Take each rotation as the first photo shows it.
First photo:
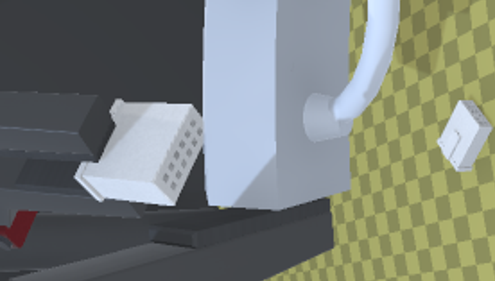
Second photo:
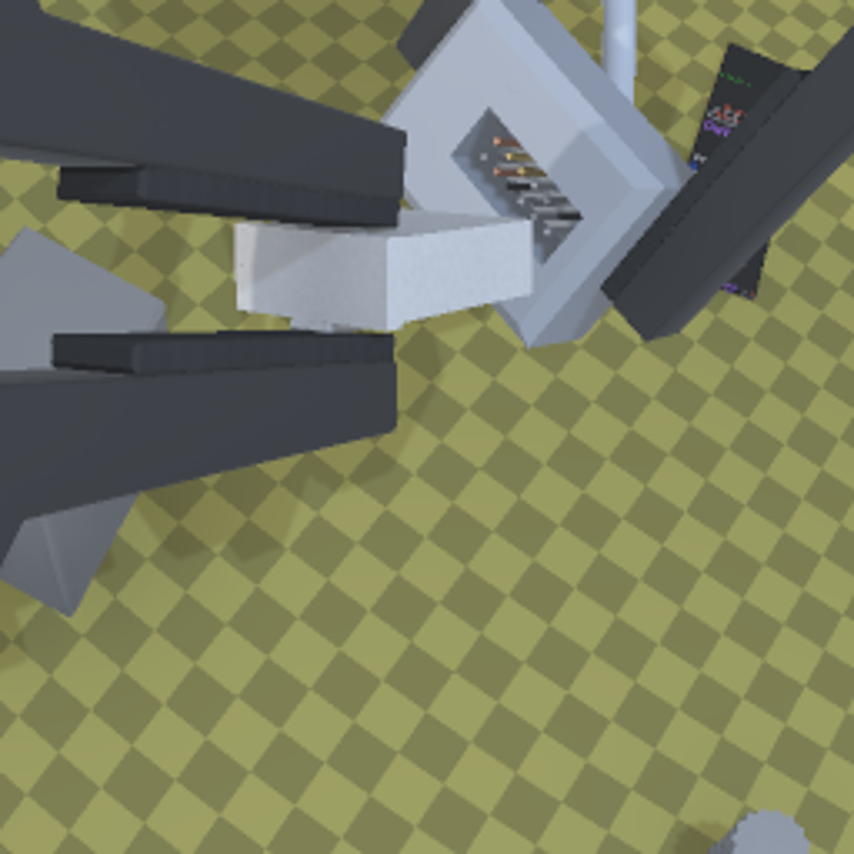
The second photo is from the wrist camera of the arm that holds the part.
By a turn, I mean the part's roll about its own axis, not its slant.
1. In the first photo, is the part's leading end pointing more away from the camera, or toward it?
Toward

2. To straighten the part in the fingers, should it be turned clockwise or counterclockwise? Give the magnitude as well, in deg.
Clockwise, 3 deg
